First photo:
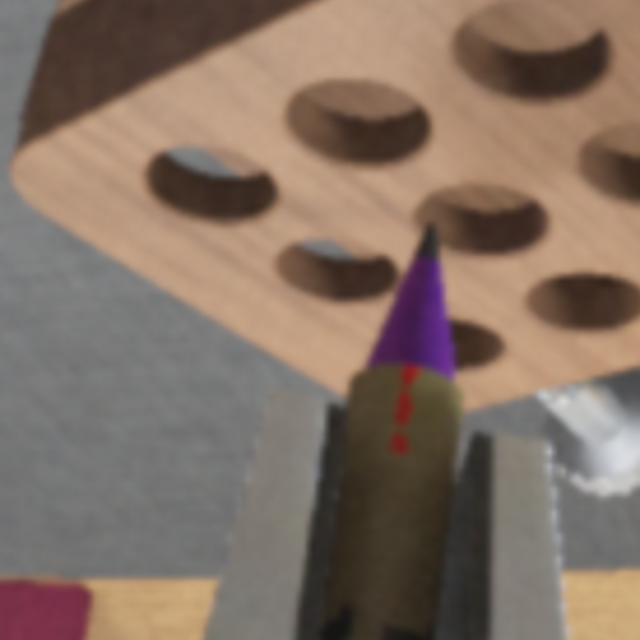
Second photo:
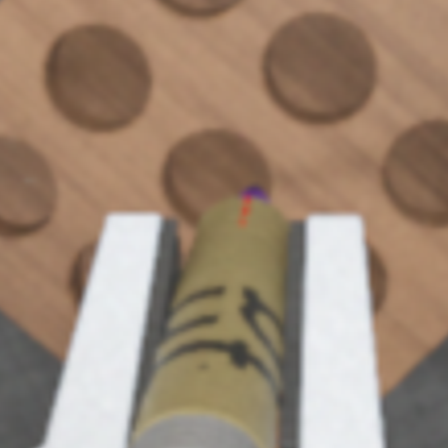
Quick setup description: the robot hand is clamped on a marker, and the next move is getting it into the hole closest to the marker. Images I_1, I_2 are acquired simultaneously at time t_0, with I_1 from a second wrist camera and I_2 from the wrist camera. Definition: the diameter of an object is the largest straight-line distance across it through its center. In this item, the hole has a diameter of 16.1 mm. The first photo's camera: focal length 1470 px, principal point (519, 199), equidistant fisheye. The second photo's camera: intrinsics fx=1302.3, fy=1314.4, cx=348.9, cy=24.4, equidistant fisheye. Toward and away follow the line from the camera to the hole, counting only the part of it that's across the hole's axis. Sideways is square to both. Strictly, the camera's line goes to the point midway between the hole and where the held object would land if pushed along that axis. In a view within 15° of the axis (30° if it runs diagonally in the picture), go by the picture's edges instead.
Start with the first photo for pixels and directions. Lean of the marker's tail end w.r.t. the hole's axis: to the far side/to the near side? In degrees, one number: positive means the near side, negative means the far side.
0
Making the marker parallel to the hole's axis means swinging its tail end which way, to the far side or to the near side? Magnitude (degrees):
0 degrees
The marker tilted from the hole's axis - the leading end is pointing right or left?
Right
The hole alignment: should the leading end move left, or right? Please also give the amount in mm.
Right, 6 mm
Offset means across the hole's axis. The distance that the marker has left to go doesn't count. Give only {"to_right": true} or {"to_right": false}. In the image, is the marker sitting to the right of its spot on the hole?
{"to_right": false}
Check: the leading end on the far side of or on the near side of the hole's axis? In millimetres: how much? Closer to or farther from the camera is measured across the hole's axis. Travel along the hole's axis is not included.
Near side, 1 mm
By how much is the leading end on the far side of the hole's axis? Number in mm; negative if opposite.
-1
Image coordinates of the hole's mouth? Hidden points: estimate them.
(482, 223)
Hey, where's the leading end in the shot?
(431, 226)
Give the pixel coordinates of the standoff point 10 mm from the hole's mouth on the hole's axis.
(477, 297)
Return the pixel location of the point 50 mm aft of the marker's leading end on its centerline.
(371, 635)
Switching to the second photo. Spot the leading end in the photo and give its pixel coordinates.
(256, 188)
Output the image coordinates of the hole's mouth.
(216, 184)
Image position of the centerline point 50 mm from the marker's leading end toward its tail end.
(225, 340)
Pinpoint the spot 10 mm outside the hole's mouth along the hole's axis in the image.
(205, 208)
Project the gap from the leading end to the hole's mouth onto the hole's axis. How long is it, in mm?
1 mm
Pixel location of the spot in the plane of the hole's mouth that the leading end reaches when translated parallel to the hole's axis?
(257, 185)
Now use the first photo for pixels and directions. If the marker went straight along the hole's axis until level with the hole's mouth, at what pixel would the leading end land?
(432, 216)
